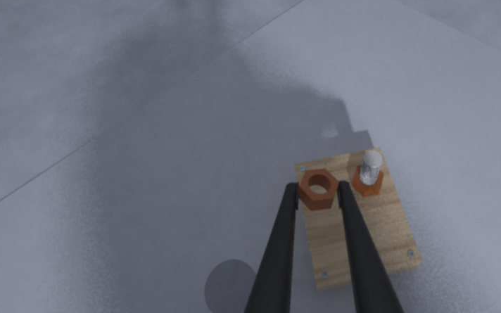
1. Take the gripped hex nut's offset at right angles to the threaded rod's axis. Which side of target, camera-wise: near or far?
Near.
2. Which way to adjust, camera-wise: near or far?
Far.
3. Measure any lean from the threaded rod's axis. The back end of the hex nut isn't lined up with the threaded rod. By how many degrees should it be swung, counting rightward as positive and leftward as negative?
-6°
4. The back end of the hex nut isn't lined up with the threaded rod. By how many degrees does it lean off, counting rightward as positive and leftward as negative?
+6°
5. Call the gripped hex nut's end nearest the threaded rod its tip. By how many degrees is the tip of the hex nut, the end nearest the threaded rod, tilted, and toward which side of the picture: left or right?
6° to the left
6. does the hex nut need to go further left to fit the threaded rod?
no
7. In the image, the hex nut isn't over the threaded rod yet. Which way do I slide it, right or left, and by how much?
Right, 29 mm
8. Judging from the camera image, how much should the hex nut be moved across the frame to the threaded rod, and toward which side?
29 mm toward the right
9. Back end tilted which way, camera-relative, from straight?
Away from the camera.
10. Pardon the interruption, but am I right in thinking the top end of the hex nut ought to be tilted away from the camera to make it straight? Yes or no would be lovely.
No
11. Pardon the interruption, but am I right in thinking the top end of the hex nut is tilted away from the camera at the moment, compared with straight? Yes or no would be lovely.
Yes
